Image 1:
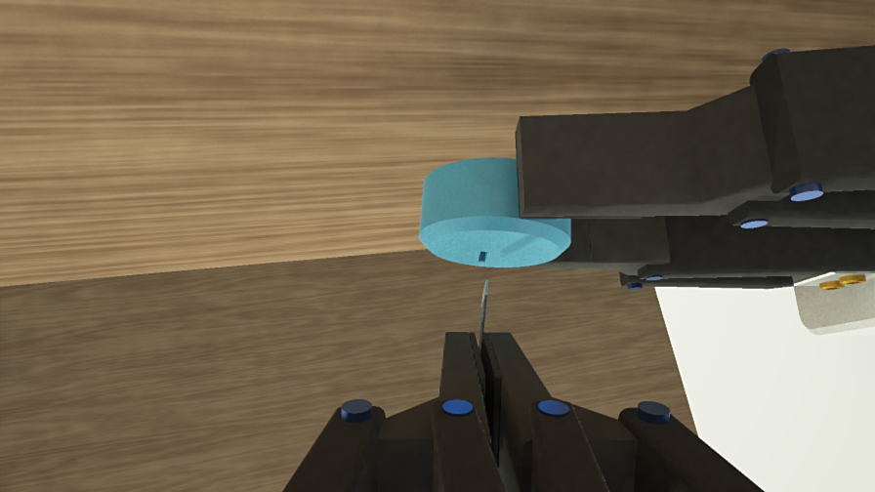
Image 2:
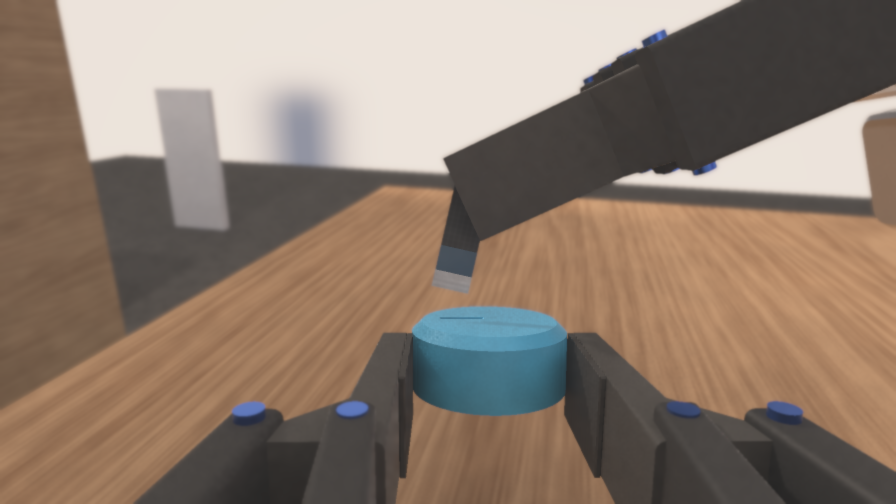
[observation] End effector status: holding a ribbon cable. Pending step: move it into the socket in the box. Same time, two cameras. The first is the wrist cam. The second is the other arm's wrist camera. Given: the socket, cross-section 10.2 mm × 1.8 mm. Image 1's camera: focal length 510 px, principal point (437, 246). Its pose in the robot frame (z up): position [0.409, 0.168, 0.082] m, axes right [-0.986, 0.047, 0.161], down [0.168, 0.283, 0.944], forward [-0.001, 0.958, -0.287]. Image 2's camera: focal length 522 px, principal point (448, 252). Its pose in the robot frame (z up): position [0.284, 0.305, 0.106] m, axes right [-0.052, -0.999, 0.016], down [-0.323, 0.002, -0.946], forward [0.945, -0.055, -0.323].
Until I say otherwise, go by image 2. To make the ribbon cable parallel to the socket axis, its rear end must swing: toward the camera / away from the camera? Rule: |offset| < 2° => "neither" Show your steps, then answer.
If it were straight, the ribbon cable would be seen about 80° from end-on
It's seen about 83° from end-on
Its rear end leans 83 - 80 = 3° away from the camera, so its tip points toward the camera
=> Toward
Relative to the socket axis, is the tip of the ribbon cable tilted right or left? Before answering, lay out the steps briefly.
Tip at (449, 289)
10 mm back along its center line: (459, 248)
If it were straight, that would be at (449, 247)
The difference has a component of 9.1 px right
At about 4.22 px/mm, that's 9.1 / 4.22 = 2.2 mm
Its rear end leans asin(2.2 / 10) = 13° that way, so its tip points left
=> Left
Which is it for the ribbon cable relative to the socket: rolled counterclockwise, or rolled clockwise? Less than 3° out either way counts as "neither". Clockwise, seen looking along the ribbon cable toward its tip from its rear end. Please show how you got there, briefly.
Across its tip, its midline runs from (431, 285) to (468, 293)
Matched to the socket, that would run from (431, 285) to (468, 293)
So it's rolled about 0°
=> neither
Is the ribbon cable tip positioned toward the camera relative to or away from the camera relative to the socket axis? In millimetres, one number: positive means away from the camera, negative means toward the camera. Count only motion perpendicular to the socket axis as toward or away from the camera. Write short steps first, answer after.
Image 2: tip at (449, 289), socket at (461, 317)
Image 1: tip at (485, 287), socket at (482, 257)
Let g be the gap along the axis, d the offset away from image 2's camera, and s the offset to the right in image 2
s ≈ -2.9 mm
In image 2 it looks 6.7 mm out along the axis: 0.98 g + 0.22 d = 6.7
In image 1 it looks 1.0 mm across the axis (right is positive): -1.0 d + 0.1 s = 1.0
Solving: g = 7.1 mm, d = -1.3 mm
=> -1.3
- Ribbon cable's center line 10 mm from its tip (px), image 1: (482, 323)
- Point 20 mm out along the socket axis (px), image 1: (479, 336)
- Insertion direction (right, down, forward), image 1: [0.07, -0.96, 0.28]
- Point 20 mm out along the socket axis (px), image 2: (462, 235)
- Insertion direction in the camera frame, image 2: [0.00, 1.00, 0.10]
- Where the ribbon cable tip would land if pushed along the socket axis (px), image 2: (449, 319)
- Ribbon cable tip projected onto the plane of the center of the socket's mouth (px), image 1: (486, 260)
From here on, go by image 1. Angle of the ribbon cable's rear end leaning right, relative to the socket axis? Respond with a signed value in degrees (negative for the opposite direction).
-2
